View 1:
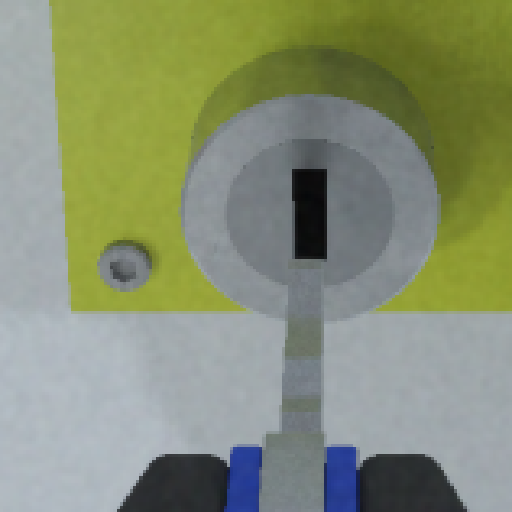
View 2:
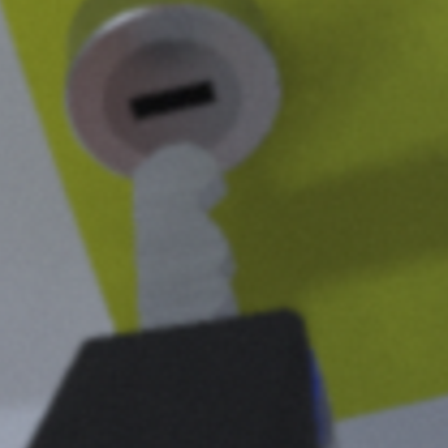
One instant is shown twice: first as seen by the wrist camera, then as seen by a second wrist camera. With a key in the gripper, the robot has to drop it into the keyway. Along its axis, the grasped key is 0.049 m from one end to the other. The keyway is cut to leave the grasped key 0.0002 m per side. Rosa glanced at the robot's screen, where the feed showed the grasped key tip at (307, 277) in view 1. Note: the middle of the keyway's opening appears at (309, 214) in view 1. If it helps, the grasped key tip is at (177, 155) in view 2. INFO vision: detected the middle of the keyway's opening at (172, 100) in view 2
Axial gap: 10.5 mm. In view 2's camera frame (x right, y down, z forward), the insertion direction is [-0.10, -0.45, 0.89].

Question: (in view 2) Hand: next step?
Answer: It's lined up and straight, so slide it straight in.
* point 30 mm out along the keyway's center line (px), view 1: (301, 418)
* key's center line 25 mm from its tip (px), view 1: (300, 466)
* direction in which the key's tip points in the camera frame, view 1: [0.00, -0.38, 0.93]
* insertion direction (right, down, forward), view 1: [0.00, -0.38, 0.92]
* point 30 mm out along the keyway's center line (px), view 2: (189, 278)
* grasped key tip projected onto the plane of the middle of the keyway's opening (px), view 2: (172, 100)
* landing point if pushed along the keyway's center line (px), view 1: (309, 214)
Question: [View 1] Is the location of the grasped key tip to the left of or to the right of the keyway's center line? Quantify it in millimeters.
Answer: 0.0 mm
